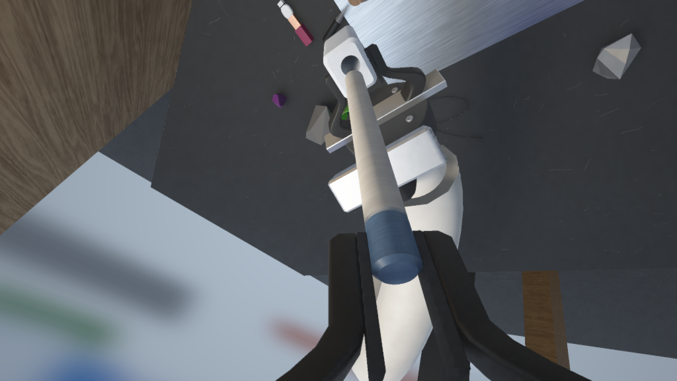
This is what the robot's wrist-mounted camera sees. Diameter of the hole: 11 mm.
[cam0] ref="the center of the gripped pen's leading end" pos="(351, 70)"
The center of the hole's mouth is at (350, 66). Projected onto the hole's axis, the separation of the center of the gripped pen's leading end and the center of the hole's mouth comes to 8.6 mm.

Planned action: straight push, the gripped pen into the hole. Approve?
Yes. It's lined up and straight, so guide it straight in.
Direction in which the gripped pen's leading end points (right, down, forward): [-0.02, -0.64, 0.76]
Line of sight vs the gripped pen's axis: 16 degrees
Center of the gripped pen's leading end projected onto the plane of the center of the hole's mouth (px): (350, 65)
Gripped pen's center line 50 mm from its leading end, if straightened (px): (360, 108)
